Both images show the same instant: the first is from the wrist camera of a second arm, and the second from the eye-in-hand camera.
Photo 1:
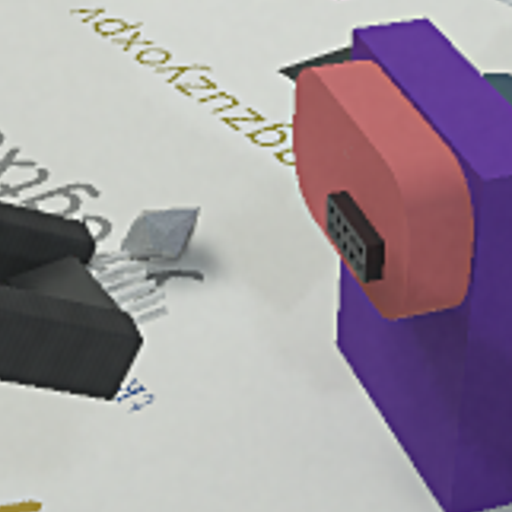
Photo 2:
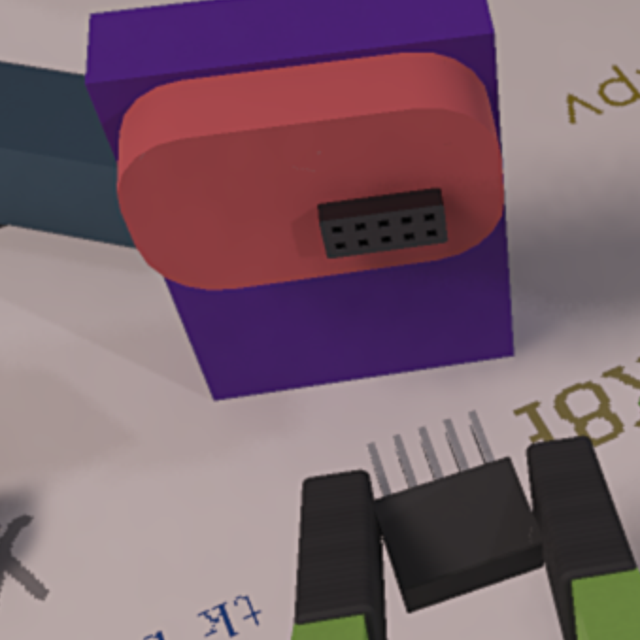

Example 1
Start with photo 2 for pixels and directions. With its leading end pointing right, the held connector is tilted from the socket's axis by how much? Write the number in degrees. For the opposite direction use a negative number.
-10

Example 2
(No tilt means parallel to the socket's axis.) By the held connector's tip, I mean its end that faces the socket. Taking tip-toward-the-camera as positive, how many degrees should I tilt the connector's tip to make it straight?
-4 degrees

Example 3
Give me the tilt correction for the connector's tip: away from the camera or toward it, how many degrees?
Away from the camera, 4°

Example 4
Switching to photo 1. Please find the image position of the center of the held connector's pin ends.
(146, 281)

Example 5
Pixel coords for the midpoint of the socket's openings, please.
(345, 238)

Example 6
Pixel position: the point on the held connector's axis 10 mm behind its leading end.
(94, 301)

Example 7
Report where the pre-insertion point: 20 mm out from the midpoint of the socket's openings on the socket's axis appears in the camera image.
(241, 257)

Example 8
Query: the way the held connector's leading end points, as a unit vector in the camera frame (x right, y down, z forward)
[0.83, -0.33, 0.45]

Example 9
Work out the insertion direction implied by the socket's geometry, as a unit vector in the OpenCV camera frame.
[0.91, -0.17, 0.37]

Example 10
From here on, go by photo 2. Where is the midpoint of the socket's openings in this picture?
(384, 232)

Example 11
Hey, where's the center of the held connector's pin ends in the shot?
(422, 435)

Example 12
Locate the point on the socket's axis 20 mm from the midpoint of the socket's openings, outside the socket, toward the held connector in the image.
(398, 333)

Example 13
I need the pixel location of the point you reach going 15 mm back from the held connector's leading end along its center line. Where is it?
(457, 531)

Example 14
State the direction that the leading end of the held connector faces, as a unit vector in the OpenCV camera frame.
[-0.35, -0.80, 0.49]

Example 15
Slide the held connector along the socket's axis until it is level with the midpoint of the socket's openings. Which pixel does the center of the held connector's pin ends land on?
(394, 231)

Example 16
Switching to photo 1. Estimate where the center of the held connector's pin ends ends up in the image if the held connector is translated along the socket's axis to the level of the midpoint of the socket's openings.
(347, 242)
